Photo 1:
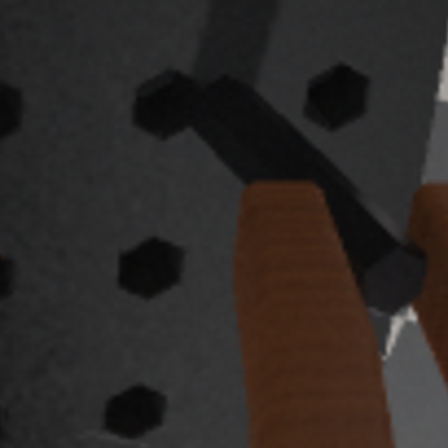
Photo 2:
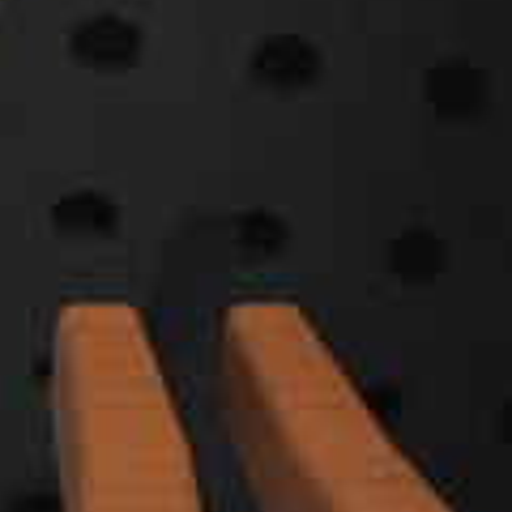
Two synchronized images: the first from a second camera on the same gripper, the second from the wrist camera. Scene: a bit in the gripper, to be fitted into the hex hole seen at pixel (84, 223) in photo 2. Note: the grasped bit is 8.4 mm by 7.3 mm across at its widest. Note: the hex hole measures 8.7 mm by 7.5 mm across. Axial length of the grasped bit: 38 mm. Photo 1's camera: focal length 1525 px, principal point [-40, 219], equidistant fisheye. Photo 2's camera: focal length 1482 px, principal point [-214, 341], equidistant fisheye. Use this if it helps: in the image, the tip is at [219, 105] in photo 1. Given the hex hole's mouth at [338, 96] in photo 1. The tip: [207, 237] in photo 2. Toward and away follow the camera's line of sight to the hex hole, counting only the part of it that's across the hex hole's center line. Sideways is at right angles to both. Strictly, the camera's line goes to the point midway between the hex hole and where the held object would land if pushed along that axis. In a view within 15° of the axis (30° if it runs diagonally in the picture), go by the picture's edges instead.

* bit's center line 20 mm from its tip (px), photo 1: [306, 192]
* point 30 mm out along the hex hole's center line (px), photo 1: [444, 233]
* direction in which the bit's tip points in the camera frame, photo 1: [-0.31, -0.50, 0.81]
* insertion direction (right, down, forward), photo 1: [-0.15, -0.52, 0.84]
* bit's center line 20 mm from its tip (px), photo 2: [194, 317]
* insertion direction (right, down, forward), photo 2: [0.15, -0.51, 0.85]
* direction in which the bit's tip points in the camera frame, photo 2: [0.31, -0.48, 0.82]
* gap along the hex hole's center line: 0.7 mm
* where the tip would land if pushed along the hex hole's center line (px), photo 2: [206, 235]
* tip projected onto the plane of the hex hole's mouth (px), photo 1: [217, 102]

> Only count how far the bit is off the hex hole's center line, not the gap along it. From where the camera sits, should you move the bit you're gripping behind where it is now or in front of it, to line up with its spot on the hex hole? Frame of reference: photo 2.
In front

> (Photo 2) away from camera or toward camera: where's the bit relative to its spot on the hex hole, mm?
away from camera, 3.7 mm

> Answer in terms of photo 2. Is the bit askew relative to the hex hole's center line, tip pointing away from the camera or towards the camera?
away

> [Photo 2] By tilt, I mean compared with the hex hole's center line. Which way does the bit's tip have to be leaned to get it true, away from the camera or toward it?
Toward

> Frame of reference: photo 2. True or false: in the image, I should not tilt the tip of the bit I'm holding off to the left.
False

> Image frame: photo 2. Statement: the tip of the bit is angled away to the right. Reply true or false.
true

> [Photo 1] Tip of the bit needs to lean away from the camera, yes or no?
Yes

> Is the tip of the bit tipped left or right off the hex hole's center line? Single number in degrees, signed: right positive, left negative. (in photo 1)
-7.4

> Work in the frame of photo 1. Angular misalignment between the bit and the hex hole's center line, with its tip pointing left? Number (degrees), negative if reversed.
7.4
